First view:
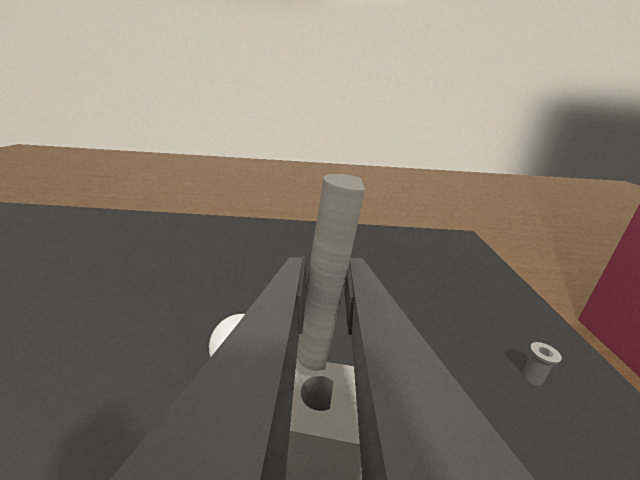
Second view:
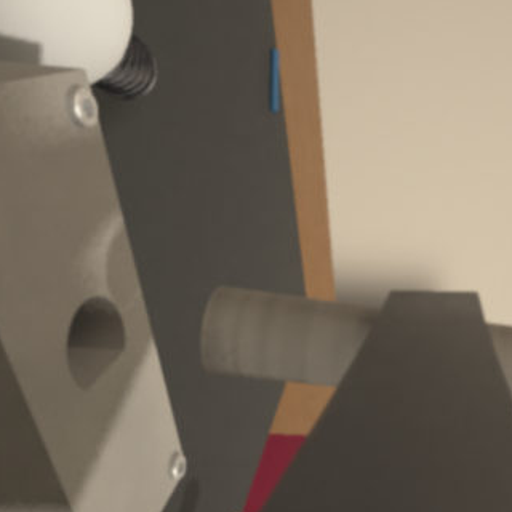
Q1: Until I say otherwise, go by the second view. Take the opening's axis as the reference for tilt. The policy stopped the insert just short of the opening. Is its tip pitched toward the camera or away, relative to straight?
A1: Its tip is pitched toward the camera.

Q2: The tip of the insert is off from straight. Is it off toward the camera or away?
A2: toward

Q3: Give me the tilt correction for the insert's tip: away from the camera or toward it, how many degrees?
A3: Away from the camera, 2.8°

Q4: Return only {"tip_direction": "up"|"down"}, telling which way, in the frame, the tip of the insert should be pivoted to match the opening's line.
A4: {"tip_direction": "down"}

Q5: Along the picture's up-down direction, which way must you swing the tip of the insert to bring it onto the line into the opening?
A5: Downward

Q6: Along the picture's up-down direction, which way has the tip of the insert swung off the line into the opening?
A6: Upward

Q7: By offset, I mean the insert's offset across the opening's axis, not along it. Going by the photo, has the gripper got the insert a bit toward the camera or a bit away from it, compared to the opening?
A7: A bit toward the camera, 1 mm.

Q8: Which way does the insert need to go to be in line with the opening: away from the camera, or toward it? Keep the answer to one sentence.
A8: It needs to go away from the camera.

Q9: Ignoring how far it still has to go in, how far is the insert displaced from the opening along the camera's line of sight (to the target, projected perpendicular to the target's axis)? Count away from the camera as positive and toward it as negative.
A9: -1 mm

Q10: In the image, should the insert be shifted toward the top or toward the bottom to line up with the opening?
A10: Toward the bottom

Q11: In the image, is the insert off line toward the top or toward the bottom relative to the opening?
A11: Toward the top

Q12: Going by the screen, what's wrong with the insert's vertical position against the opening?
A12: It's high
